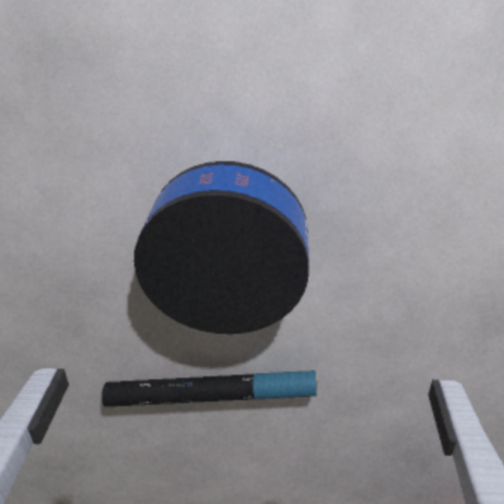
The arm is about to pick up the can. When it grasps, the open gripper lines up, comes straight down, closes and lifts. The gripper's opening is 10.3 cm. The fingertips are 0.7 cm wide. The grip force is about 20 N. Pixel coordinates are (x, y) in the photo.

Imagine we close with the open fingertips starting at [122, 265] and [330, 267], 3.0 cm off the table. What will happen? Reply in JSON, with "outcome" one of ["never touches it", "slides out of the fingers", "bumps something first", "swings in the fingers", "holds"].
{"outcome": "holds"}
